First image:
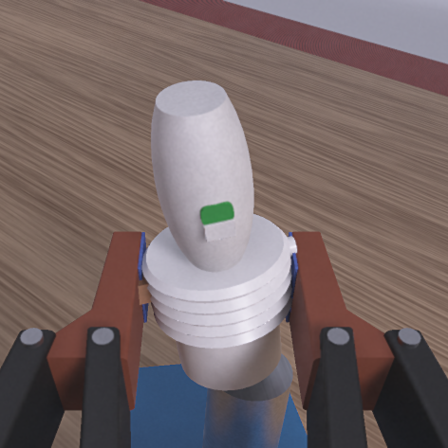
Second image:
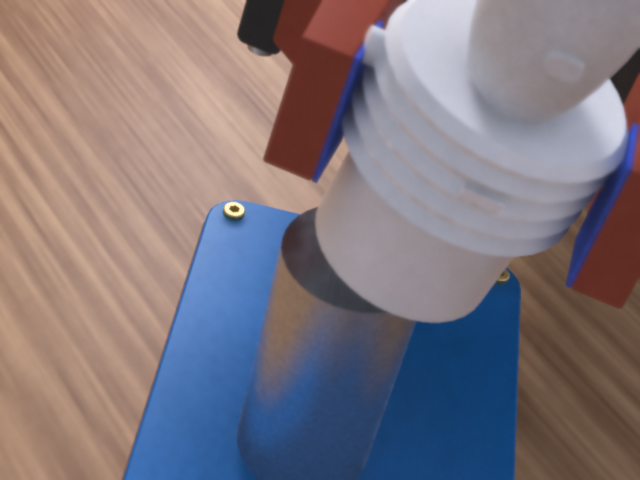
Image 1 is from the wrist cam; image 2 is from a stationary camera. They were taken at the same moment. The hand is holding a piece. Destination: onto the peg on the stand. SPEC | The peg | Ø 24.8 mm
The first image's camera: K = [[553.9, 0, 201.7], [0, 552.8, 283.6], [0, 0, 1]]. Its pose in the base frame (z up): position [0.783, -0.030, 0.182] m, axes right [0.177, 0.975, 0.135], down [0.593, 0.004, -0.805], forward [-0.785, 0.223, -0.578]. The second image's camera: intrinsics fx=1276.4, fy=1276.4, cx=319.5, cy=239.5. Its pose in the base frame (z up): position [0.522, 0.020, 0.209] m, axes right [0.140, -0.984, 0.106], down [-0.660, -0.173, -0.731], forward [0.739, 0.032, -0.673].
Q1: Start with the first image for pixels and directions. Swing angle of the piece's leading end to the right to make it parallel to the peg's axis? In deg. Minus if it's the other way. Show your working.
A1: Leading end at x=230, y=352
50 mm back along its center line: x=207, y=202
If it were straight, that would be at x=248, y=198
The difference has a component of 40.0 px to the left
At about 4.24 px/mm, that's 40.0 / 4.24 = 9.4 mm
Its rear end leans asin(9.4 / 50) = 11° that way, so its leading end points to the right
So: -11
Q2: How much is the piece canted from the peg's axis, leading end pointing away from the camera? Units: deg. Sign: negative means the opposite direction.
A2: 3
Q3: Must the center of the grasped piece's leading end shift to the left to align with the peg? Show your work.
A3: Leading end at x=230, y=352, peg at x=251, y=369
Gap along the axis ≈ 5.7 mm
Pushed straight on, it lands at x=228, y=366
Its miss has a component of 22.3 px to the left
Scale that way ≈ 3.39 px/mm
Offset = 22.3 / 3.39 = 6.6 mm
So: No
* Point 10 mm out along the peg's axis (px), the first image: x=254, y=344
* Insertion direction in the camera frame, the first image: [-0.05, 0.80, 0.59]
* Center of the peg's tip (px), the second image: x=357, y=256
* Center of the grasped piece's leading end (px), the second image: x=401, y=248
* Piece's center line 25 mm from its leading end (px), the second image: x=474, y=136
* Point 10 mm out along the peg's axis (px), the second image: x=370, y=210
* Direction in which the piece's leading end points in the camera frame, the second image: [-0.37, 0.65, 0.66]
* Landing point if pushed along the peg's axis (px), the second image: x=393, y=274
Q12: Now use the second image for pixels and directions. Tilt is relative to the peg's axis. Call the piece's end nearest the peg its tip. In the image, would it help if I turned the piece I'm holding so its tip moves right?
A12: Yes
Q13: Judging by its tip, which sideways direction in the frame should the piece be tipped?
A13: Right
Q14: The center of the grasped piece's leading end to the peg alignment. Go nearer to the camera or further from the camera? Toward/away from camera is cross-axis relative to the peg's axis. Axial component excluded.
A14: Further
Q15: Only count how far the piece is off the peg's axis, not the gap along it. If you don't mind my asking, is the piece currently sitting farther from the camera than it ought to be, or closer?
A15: closer
